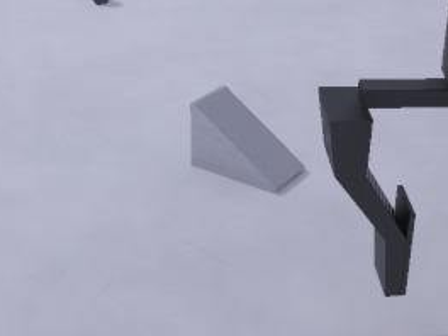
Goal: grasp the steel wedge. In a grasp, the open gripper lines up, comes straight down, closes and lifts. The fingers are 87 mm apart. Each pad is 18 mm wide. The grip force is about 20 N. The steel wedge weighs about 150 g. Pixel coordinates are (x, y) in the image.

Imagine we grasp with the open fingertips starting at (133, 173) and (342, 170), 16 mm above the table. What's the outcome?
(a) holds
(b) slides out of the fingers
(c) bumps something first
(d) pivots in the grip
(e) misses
e
